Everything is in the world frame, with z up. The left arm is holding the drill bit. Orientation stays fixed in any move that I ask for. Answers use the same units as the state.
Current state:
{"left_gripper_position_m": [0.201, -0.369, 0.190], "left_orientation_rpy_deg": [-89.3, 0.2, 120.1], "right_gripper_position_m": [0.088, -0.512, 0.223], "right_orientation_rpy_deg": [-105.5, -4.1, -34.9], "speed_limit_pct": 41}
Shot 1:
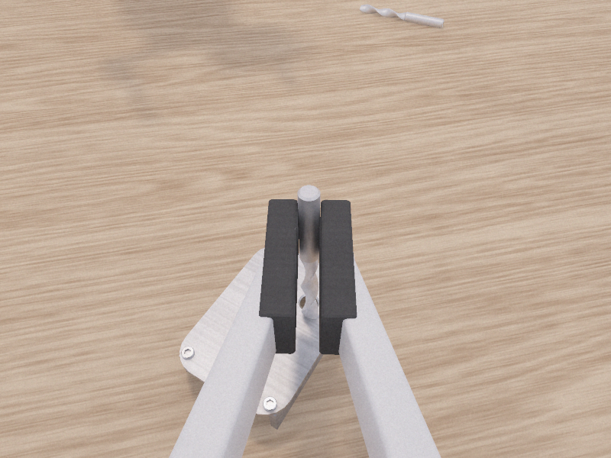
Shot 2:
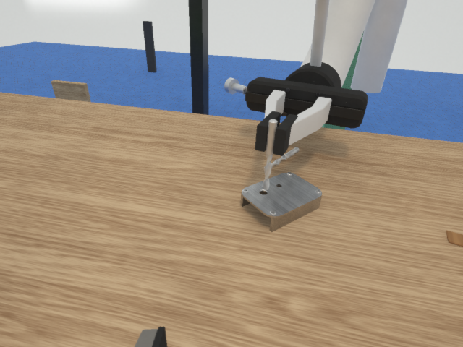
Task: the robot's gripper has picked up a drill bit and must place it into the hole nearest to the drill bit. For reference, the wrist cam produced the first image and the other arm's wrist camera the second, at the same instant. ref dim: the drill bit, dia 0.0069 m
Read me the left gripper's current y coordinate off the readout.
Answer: -0.369 m
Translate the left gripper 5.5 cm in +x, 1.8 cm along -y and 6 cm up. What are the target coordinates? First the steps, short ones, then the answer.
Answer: Now at [0.201, -0.369, 0.190]
Move by [0.055, -0.018, 0.060]
x: 0.201 + 0.055 = 0.256
y: -0.369 - 0.018 = -0.387
z: 0.190 + 0.060 = 0.250
Answer: [0.256, -0.387, 0.250]
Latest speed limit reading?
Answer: 41%
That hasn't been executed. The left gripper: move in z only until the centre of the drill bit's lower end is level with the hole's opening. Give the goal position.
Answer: [0.201, -0.369, 0.190]
